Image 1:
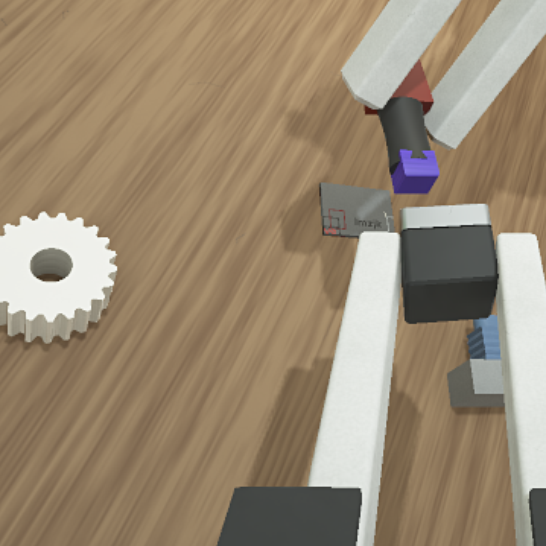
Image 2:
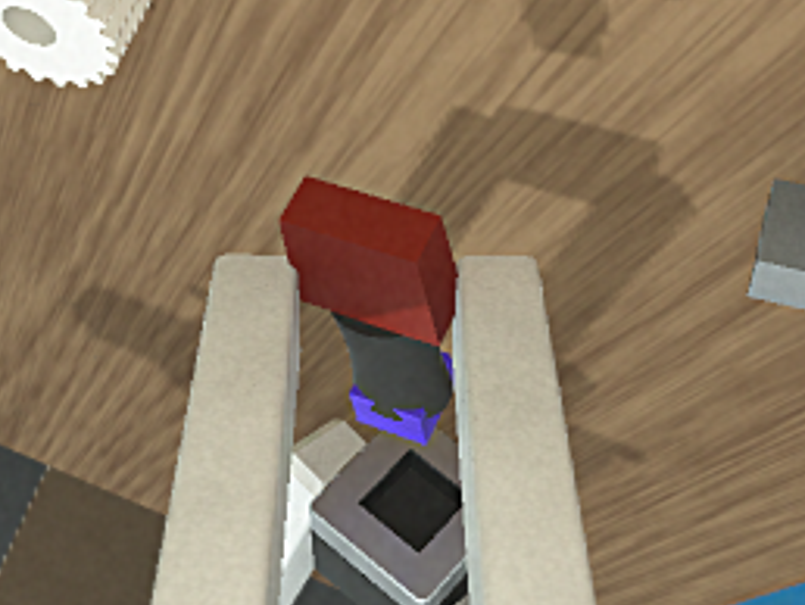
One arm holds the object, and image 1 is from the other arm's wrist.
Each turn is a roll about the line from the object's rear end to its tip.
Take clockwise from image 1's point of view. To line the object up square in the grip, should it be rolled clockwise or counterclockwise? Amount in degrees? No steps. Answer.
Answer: Clockwise, 25°

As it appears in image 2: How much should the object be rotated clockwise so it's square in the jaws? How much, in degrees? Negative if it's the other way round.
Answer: -25

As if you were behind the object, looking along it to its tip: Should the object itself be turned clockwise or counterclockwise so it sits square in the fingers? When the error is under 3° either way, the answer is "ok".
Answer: Counterclockwise
